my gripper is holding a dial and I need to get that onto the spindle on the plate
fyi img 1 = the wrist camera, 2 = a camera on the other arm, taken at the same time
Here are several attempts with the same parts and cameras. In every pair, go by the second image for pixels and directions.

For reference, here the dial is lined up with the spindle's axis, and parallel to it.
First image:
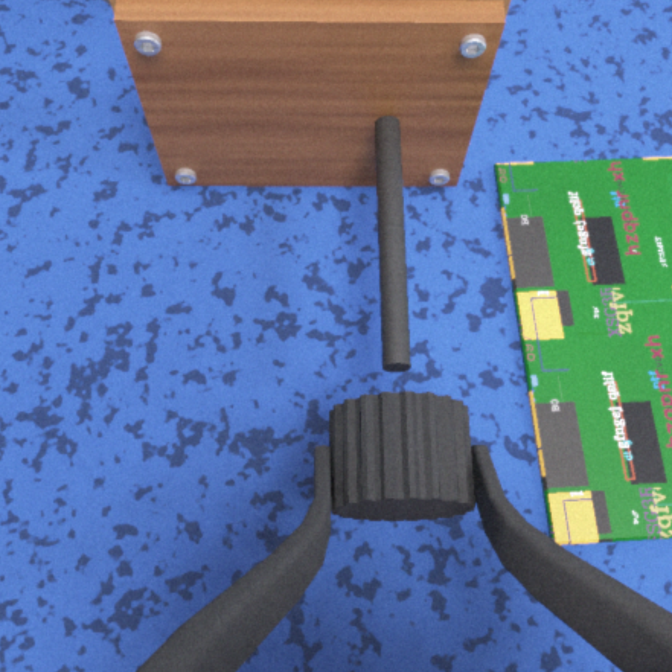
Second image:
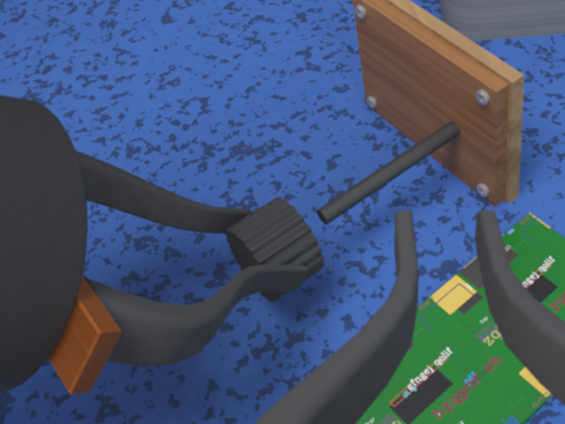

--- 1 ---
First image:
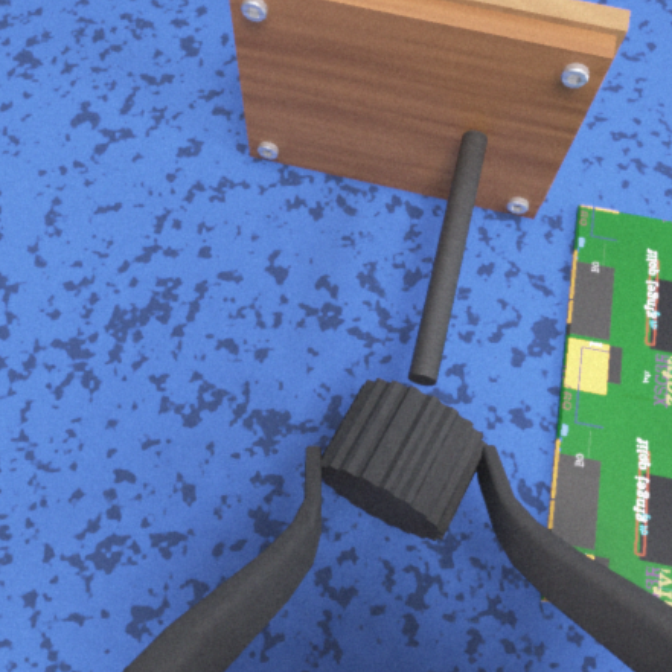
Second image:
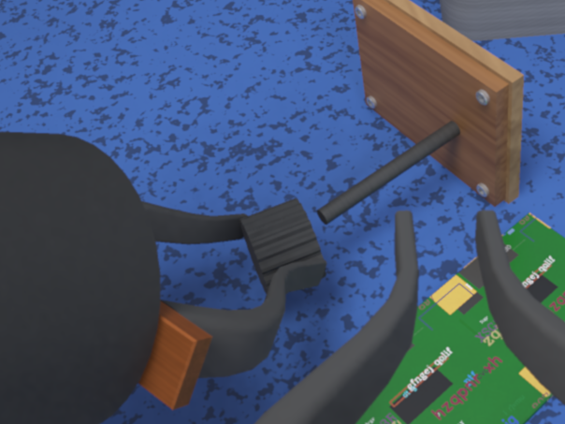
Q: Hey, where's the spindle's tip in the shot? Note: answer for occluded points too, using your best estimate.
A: [321, 217]

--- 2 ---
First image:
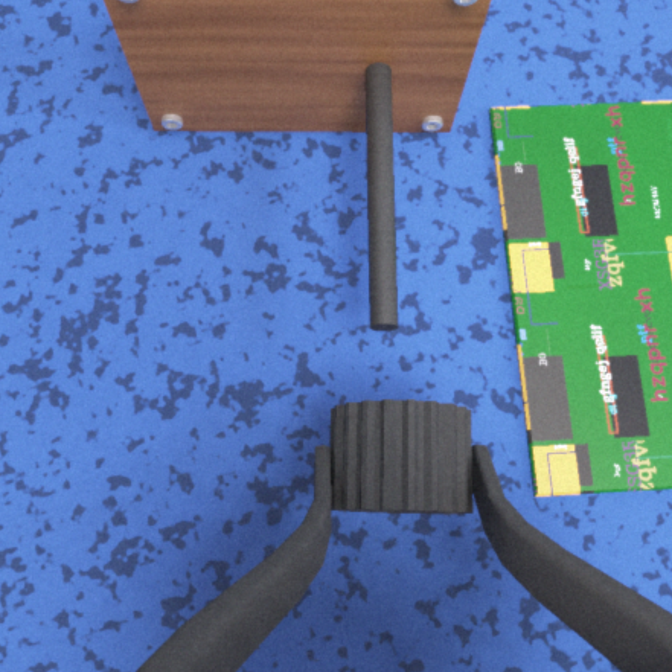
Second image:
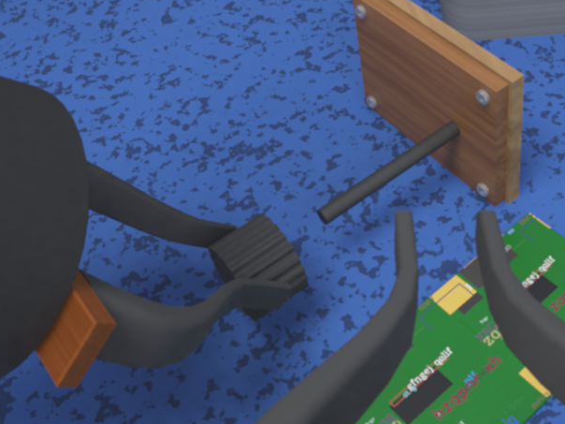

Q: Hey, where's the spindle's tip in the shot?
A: [321, 217]

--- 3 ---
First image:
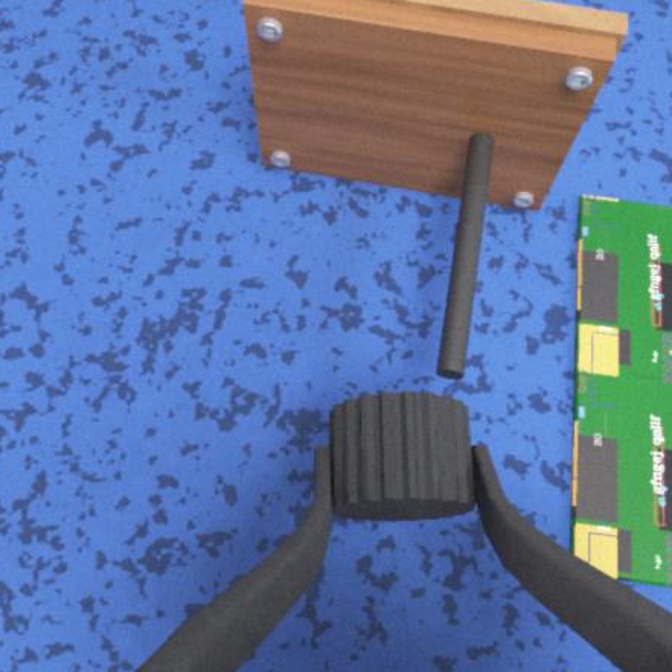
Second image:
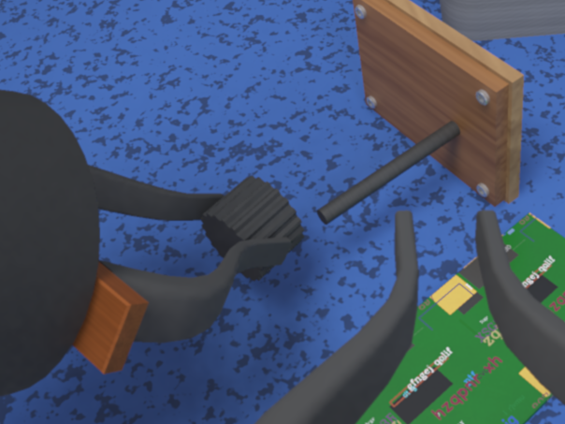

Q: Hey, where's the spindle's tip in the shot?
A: [321, 217]
